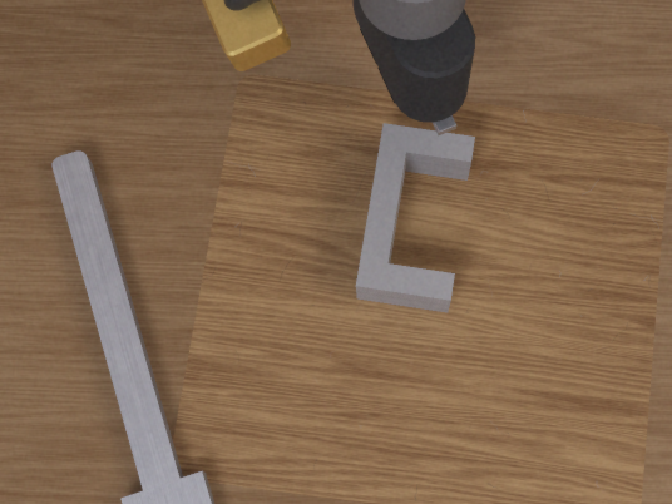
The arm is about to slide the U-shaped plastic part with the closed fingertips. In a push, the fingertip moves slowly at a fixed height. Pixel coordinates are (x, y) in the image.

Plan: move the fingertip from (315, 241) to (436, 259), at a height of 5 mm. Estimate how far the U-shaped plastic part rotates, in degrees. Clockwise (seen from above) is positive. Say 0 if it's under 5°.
-41
